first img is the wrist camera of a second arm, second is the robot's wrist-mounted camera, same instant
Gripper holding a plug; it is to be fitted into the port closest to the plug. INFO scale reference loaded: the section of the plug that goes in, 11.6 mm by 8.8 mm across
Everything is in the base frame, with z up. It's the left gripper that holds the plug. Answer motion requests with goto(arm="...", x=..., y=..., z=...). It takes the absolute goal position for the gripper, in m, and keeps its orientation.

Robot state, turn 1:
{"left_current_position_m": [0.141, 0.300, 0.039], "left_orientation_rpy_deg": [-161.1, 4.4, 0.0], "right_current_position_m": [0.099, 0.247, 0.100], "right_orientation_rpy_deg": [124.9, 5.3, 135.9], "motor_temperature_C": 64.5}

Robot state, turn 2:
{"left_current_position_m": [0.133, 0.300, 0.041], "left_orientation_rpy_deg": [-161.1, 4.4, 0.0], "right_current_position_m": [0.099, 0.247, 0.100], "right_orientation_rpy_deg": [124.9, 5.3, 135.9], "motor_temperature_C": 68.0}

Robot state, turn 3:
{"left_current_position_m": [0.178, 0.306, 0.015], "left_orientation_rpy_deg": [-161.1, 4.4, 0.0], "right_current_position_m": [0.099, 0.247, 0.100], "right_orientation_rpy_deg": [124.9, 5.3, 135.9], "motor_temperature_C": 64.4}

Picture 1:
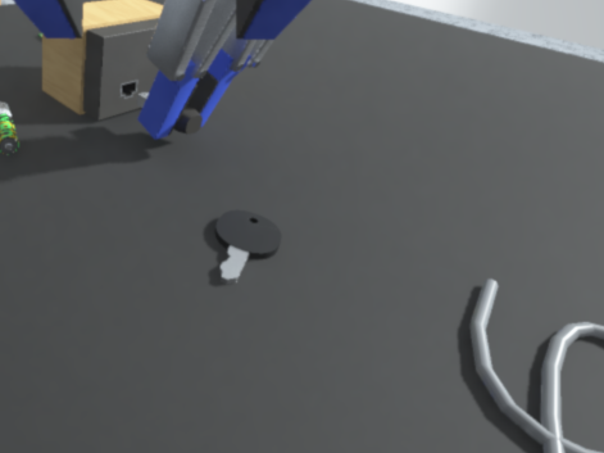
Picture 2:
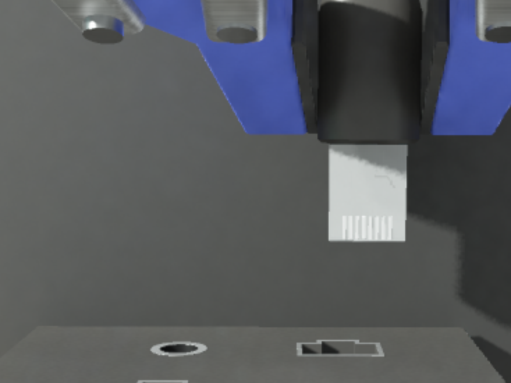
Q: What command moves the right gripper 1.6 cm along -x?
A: goto(arm="right", x=0.083, y=0.247, z=0.100)
